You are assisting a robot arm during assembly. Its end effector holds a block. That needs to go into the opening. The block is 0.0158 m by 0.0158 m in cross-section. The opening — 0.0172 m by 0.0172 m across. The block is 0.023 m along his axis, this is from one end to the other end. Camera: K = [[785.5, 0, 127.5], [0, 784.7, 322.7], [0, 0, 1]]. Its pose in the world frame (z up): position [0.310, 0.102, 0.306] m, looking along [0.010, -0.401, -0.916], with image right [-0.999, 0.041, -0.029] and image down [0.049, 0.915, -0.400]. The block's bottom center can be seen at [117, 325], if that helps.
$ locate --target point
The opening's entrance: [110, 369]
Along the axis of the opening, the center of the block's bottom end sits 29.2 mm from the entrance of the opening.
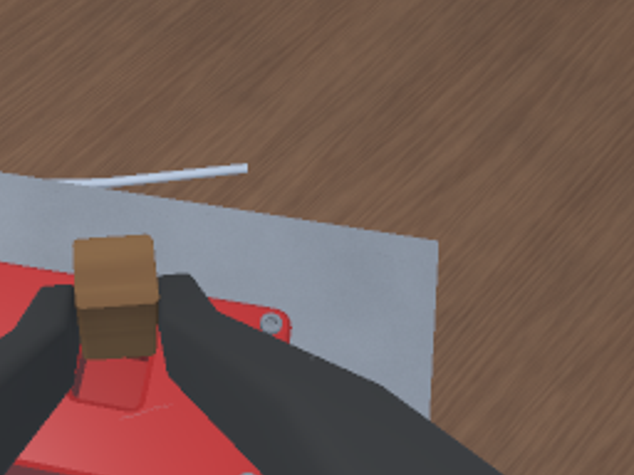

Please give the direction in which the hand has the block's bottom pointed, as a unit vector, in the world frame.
[0.02, 0.08, -1.00]

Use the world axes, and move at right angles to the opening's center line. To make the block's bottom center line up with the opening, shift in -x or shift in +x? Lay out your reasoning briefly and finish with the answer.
Move right ≈ -2.7 mm, along [-1.00, -0.08, 0.00]
Move away from the camera ≈ 1.1 mm, along [0.08, -1.00, 0.00]
x: -2.7 × -1.0 + 1.1 × 0.08 = 2.8 mm
Answer: +x

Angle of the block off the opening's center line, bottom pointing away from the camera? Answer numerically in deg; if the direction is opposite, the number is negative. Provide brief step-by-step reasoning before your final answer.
Bottom at [117, 325]
20 mm back along its center line: [115, 277]
If it were straight, that would be at [113, 284]
The difference has a component of 7.0 px away from the camera
At about 4.61 px/mm, that's 7.0 / 4.61 = 1.5 mm
Its top leans asin(1.5 / 20) = 4° that way, so its bottom points toward the camera
Answer: -4

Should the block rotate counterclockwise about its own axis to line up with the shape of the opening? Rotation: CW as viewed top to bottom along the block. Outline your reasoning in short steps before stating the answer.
Across its bottom, its midline runs from [81, 328] to [153, 323]
Matched to the opening, that would run from [82, 319] to [153, 332]
So it's rolled about 16° counterclockwise
Answer: No

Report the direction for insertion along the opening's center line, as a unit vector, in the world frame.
[0.00, 0.00, -1.00]

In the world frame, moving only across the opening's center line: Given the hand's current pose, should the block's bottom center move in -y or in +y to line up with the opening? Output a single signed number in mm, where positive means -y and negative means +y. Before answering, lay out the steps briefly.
Move right ≈ -2.7 mm, along [-1.00, -0.08, 0.00]
Move away from the camera ≈ 1.1 mm, along [0.08, -1.00, 0.00]
y: -2.7 × -0.08 + 1.1 × -1.0 = -0.9 mm
Answer: 0.9

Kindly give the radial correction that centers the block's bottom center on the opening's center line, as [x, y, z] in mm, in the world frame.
[2.8, -0.9, 0.0]
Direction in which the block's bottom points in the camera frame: [0.01, 0.47, 0.88]
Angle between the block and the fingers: 44°
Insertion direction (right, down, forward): [0.03, 0.40, 0.92]
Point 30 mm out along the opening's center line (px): [104, 321]
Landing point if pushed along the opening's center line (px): [122, 371]
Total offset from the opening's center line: 3.0 mm
